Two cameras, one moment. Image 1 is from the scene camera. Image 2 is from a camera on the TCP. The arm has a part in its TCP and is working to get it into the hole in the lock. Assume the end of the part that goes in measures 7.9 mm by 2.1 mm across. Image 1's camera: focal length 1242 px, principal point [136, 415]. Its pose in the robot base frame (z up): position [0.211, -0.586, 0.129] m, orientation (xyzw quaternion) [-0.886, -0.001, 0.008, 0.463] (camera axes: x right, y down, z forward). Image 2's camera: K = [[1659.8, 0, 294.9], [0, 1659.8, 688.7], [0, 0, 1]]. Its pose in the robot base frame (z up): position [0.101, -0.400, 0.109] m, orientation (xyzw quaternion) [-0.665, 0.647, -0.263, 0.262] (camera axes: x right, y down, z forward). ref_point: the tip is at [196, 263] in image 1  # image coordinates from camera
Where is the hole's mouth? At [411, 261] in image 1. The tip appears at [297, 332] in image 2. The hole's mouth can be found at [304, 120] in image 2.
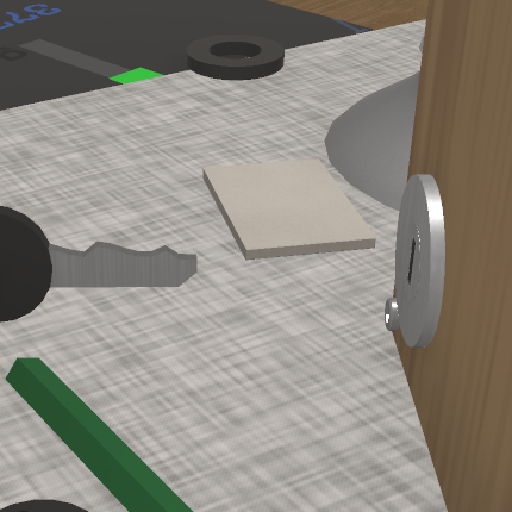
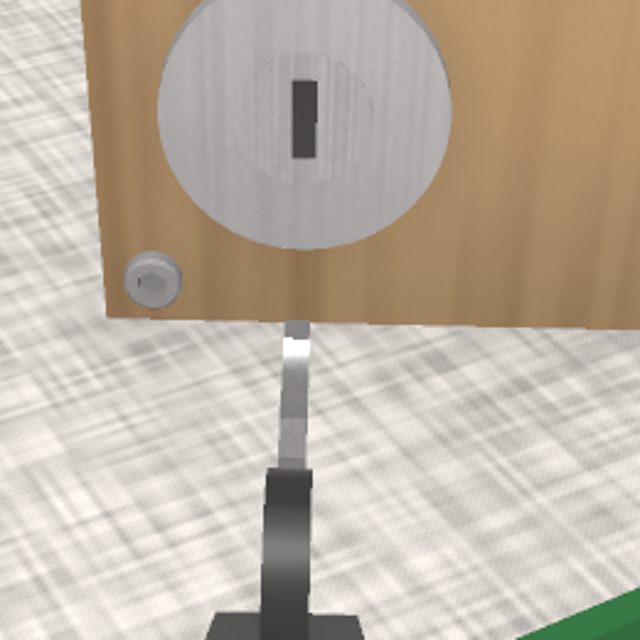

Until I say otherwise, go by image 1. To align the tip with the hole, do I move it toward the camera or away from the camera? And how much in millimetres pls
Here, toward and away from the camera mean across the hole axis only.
0.1 mm away
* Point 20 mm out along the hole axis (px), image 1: [293, 262]
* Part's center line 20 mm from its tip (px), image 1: [78, 264]
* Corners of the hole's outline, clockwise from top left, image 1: [413, 236], [415, 243], [410, 286], [407, 279]
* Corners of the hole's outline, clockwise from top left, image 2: [291, 79], [317, 80], [316, 159], [291, 158]
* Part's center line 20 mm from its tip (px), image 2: [291, 484]
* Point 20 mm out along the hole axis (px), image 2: [300, 228]
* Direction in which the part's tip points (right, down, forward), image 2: [0.02, -0.72, 0.69]
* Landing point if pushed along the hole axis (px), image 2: [305, 119]
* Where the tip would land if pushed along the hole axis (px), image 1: [411, 261]

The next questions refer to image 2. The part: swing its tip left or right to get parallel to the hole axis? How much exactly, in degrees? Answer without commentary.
0 degrees
